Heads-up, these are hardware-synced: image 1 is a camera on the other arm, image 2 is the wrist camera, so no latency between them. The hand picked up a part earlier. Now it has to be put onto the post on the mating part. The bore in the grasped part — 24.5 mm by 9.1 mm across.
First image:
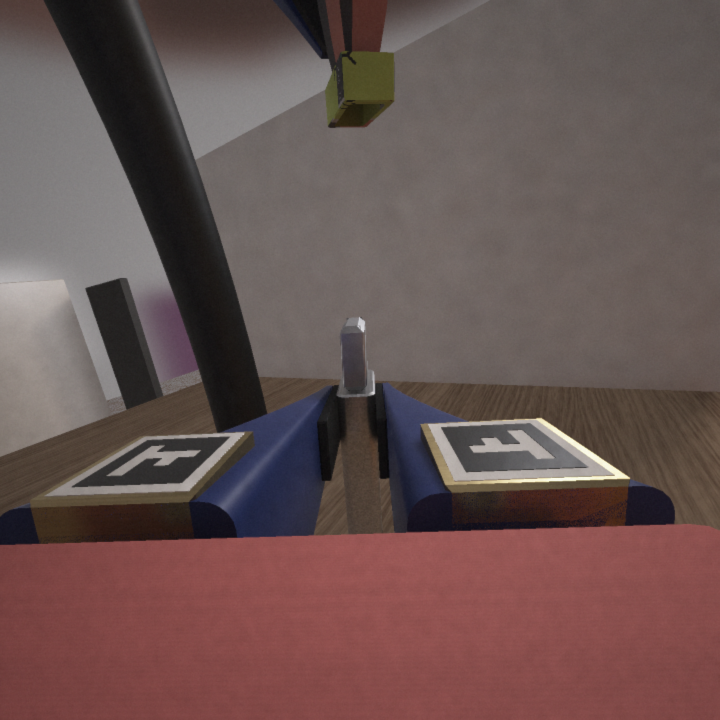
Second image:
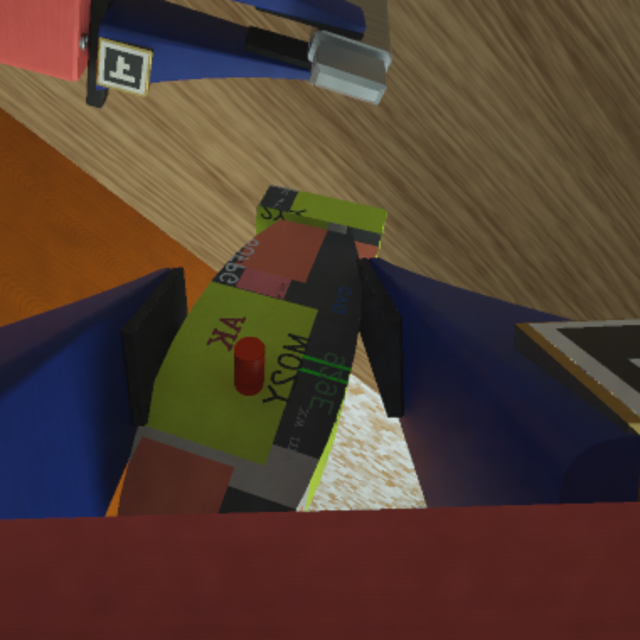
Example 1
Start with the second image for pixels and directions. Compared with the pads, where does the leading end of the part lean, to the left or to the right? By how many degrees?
Right, 18°

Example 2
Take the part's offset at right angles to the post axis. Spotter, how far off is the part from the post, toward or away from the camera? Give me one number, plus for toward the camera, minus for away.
-4.1 mm

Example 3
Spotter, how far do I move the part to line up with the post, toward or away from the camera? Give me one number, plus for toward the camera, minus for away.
+4.1 mm

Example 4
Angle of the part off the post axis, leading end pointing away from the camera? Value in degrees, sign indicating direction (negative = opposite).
+3

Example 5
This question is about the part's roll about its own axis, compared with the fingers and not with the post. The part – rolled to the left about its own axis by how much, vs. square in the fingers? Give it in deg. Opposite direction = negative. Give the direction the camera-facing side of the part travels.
-6

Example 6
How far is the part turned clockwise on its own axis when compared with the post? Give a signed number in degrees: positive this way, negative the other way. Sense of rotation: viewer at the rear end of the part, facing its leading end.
-14

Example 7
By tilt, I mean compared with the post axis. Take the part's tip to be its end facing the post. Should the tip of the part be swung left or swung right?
It should be swung left.

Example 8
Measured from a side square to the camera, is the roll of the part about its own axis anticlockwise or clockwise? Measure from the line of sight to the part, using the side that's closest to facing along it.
Anticlockwise

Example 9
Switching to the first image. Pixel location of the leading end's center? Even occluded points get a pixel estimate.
(357, 116)

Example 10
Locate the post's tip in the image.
(352, 321)

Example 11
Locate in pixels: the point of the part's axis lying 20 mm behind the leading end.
(352, 16)

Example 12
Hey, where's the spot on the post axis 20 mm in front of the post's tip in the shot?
(348, 256)

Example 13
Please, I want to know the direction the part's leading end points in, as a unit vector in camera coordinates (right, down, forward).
[0.05, 0.90, 0.43]

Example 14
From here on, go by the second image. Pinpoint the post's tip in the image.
(347, 87)

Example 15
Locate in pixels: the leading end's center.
(324, 216)

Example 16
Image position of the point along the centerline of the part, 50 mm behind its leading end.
(254, 392)

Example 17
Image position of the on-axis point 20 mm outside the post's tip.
(345, 122)

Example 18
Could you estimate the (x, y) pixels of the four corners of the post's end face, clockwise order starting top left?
(317, 69), (383, 90), (376, 105), (311, 84)

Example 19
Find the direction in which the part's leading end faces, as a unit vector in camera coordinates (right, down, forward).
[0.31, -0.62, 0.72]

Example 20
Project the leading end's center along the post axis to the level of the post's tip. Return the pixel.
(334, 99)

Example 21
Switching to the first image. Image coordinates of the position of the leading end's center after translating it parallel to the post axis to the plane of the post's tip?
(368, 321)

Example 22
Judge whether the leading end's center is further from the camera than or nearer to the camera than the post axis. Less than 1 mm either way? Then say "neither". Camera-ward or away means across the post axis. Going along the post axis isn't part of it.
Nearer
